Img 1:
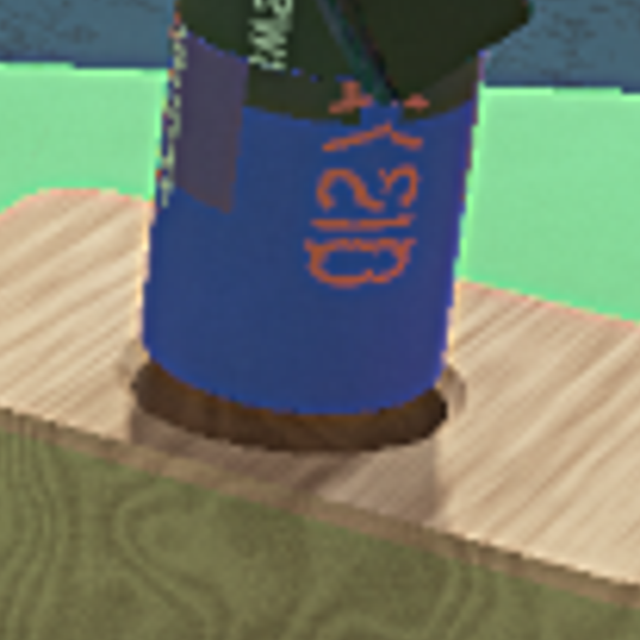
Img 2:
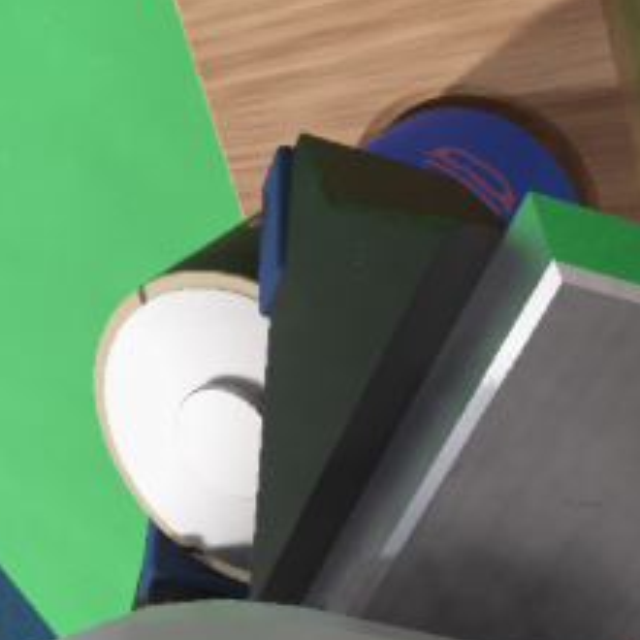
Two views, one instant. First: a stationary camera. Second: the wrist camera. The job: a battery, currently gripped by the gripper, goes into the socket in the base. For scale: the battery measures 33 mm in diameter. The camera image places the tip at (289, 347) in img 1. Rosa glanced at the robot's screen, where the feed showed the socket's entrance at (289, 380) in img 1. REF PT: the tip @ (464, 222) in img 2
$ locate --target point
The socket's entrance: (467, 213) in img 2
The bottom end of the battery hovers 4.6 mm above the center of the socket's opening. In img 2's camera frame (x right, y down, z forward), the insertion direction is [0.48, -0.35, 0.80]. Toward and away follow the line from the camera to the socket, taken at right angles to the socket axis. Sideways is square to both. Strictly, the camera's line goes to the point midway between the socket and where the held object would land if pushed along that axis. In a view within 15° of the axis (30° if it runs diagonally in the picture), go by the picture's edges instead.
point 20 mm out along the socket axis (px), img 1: (303, 213)
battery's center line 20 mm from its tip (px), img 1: (310, 182)
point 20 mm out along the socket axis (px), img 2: (411, 271)
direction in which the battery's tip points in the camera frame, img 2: [0.47, -0.30, 0.83]
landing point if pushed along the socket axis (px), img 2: (475, 210)
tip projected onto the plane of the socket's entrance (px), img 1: (286, 385)

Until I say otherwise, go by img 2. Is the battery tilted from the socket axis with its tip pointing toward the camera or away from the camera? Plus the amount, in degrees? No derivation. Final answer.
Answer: 3° away

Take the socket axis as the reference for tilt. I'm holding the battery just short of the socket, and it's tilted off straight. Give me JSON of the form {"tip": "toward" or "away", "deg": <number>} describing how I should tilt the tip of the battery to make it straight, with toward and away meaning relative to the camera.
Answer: {"tip": "toward", "deg": 3}

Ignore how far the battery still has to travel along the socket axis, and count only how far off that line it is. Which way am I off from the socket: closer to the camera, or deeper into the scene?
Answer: Closer to the camera.

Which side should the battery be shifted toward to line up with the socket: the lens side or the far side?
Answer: the far side

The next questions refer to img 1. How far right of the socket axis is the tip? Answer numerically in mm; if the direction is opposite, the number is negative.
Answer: -0.3
